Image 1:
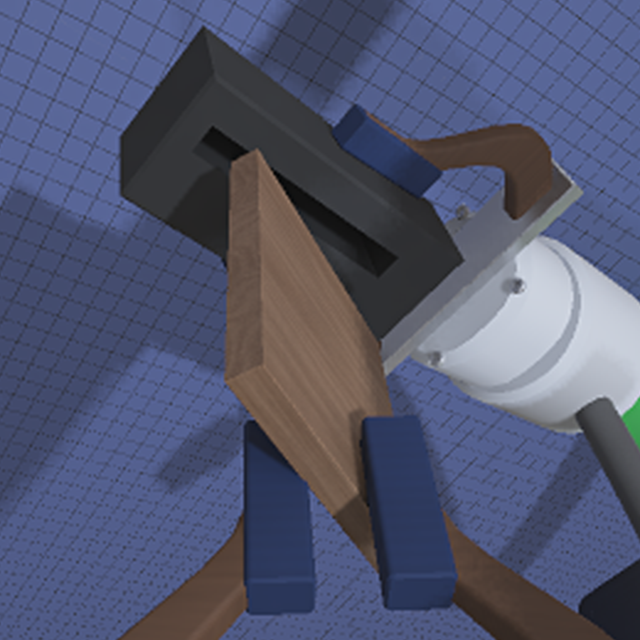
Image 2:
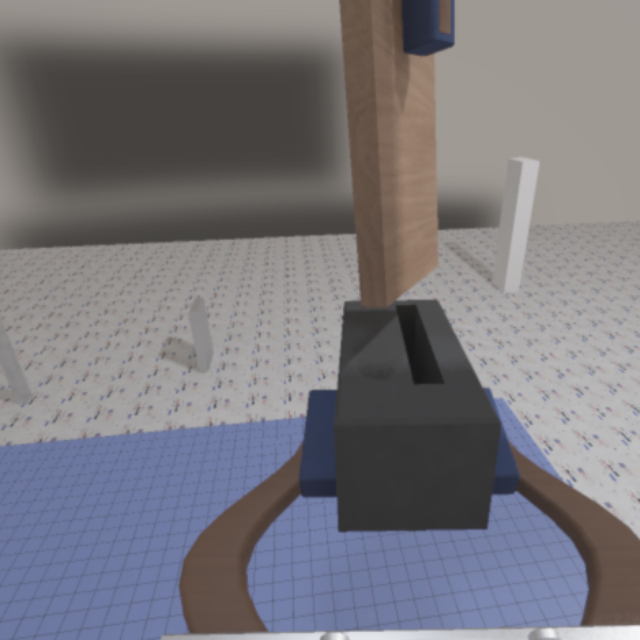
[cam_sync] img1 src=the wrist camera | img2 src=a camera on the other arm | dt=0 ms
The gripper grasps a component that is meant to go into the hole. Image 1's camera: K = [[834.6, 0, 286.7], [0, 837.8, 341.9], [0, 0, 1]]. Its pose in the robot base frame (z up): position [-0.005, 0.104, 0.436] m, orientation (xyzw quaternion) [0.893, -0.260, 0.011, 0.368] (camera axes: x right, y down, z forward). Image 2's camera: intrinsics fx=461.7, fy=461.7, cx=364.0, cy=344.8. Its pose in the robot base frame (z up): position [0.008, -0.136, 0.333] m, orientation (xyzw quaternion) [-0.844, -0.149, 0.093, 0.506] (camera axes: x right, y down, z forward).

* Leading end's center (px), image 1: (310, 259)
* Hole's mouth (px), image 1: (302, 208)
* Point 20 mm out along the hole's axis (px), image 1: (317, 253)
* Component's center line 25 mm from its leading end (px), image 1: (318, 325)
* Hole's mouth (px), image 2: (415, 336)
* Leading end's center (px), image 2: (406, 283)
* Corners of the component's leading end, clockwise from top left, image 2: (360, 307), (420, 266), (438, 266), (387, 307)
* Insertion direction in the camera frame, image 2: [0.01, 0.91, 0.40]
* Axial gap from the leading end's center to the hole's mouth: 17.4 mm
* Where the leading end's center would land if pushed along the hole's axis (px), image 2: (405, 338)
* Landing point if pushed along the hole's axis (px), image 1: (298, 220)
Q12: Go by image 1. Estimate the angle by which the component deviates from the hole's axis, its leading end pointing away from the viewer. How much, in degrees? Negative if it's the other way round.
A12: 3
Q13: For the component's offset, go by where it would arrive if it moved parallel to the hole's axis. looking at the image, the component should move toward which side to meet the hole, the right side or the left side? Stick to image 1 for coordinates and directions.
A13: the right side
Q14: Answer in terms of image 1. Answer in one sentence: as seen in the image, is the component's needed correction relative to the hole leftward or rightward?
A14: Its needed correction is rightward.
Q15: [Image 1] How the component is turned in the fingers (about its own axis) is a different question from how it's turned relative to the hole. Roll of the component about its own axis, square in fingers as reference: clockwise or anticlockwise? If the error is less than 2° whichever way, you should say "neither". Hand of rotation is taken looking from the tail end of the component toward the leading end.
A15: Anticlockwise
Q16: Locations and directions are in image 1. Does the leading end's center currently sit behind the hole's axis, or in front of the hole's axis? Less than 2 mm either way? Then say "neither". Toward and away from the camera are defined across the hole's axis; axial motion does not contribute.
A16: Behind
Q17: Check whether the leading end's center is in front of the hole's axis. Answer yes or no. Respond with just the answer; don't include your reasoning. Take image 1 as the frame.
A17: No
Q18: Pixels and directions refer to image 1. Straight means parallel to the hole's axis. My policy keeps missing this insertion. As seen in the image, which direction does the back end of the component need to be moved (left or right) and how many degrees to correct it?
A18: Right, 6 degrees
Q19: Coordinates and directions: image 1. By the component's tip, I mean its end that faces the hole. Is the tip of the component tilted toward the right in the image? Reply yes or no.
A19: yes
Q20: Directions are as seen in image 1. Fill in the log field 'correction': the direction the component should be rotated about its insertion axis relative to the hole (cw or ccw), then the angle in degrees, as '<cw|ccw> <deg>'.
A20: ccw 21
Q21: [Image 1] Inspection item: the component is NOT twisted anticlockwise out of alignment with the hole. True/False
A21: True
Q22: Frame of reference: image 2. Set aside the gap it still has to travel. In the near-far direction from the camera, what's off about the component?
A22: It's too near the camera.
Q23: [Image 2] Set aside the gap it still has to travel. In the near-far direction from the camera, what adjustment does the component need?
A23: Move it farther from the camera.
